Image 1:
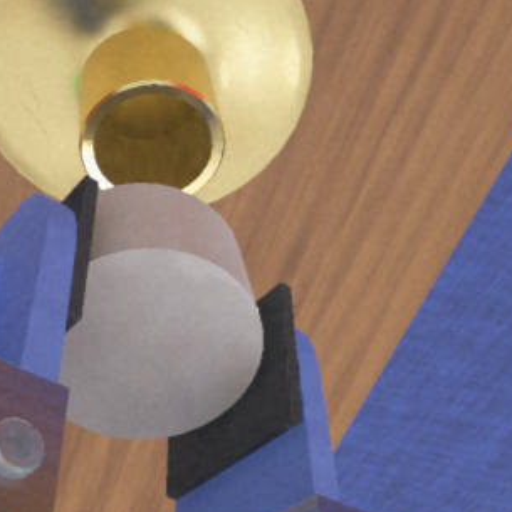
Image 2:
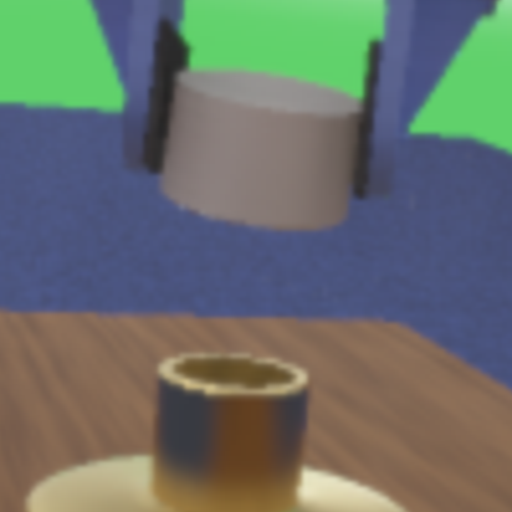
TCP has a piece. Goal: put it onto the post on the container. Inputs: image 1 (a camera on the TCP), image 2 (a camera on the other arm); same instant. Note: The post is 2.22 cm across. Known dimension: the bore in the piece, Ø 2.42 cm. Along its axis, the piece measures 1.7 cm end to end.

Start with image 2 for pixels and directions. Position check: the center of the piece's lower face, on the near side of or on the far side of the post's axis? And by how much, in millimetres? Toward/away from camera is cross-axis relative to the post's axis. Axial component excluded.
5.7 mm to the far side
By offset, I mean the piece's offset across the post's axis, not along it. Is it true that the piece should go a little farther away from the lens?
No
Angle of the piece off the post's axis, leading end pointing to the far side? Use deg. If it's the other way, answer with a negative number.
7
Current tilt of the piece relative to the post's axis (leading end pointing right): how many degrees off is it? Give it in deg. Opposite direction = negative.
-4
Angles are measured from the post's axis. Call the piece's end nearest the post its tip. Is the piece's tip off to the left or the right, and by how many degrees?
The left, 4°
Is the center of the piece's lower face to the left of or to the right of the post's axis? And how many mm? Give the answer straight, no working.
0.7 mm right
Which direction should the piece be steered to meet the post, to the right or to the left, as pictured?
It should be steered to the left.
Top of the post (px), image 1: [153, 148]
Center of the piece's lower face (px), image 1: [139, 275]
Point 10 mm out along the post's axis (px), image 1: [157, 185]
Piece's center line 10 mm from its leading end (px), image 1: [143, 318]
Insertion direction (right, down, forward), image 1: [-0.09, -0.64, 0.76]
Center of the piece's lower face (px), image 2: [253, 201]
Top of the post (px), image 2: [234, 371]
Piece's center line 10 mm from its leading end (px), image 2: [264, 135]
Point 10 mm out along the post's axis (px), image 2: [240, 304]
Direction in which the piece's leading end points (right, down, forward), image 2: [-0.16, 0.94, 0.29]
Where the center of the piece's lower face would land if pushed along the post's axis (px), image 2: [239, 363]
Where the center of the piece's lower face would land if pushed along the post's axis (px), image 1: [130, 174]
